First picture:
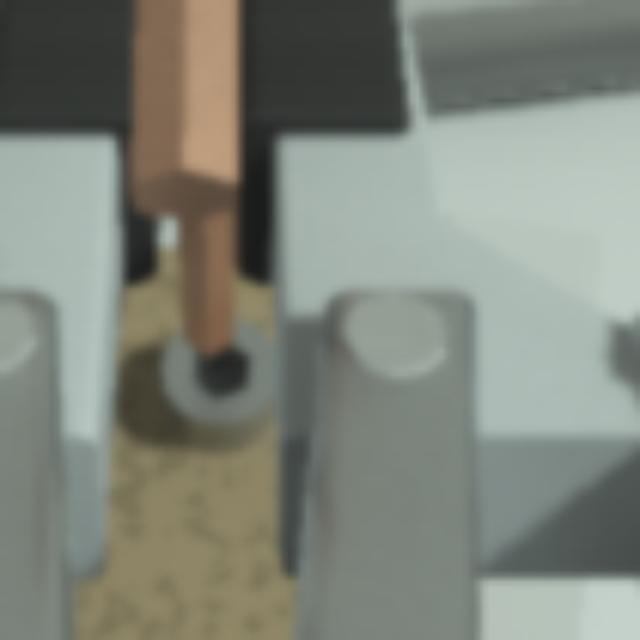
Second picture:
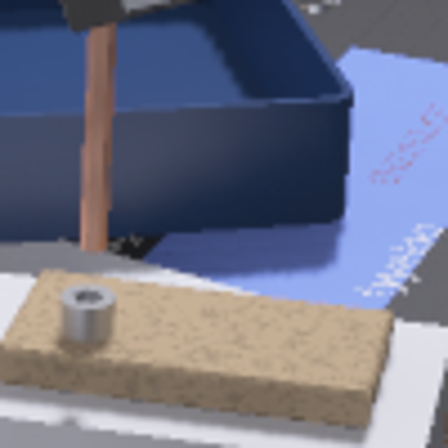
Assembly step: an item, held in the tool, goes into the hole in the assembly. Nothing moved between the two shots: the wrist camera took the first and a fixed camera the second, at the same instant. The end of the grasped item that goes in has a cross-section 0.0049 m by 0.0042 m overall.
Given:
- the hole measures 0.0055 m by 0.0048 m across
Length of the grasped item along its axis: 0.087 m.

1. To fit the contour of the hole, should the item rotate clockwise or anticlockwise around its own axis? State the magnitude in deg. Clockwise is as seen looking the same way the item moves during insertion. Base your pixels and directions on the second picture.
8° clockwise

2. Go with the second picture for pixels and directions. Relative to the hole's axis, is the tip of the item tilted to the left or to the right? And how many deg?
1° left

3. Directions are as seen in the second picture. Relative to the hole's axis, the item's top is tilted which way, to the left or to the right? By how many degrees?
1° right

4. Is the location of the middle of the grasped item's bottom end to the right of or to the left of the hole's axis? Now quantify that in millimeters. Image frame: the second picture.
0.8 mm right

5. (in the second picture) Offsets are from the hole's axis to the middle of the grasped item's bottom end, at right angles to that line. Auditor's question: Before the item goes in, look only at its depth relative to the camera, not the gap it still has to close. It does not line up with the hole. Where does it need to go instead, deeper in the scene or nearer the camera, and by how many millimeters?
Deeper in the scene, 1.0 mm

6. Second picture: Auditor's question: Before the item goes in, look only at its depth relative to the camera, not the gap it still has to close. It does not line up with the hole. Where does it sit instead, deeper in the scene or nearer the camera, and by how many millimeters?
Nearer the camera, 1.0 mm
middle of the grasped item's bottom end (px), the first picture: [208, 328]
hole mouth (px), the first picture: [220, 369]
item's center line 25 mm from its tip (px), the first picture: [205, 192]
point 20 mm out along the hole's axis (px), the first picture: [220, 266]
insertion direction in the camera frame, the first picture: [0.00, 0.57, 0.82]
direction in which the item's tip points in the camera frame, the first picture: [0.00, 0.55, 0.84]
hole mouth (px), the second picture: [88, 296]
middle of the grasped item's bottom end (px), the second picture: [93, 248]
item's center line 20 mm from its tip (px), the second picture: [97, 146]
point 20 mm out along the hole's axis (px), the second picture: [89, 196]
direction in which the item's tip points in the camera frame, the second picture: [-0.08, 0.88, 0.46]
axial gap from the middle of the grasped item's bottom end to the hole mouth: 10.3 mm
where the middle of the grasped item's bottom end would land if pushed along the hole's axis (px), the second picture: [92, 299]
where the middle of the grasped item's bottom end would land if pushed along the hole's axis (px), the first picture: [209, 378]

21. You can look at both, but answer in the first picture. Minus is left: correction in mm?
1.0 mm

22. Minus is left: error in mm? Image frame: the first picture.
-1.0 mm
